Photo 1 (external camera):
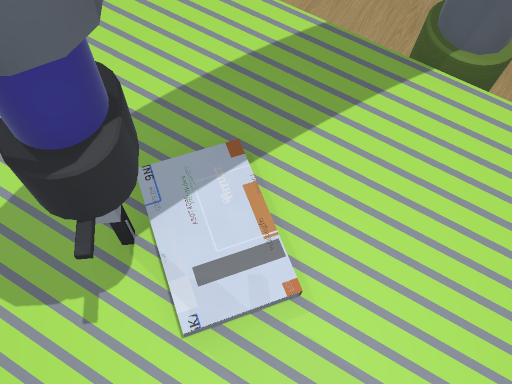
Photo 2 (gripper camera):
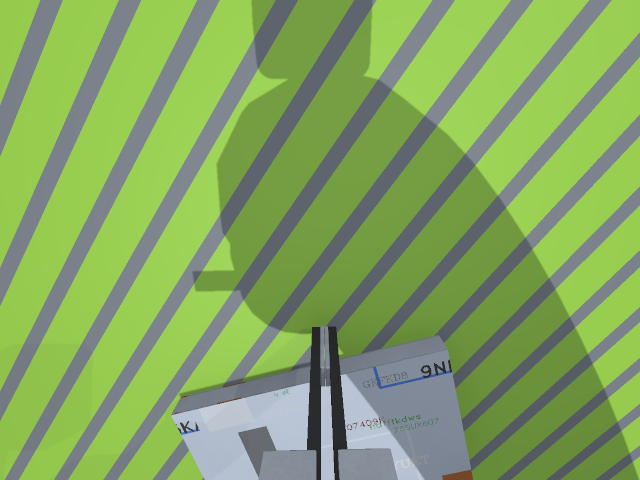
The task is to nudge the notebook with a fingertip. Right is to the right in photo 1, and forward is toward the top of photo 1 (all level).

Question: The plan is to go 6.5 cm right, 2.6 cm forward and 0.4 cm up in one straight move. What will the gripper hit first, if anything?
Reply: The notebook
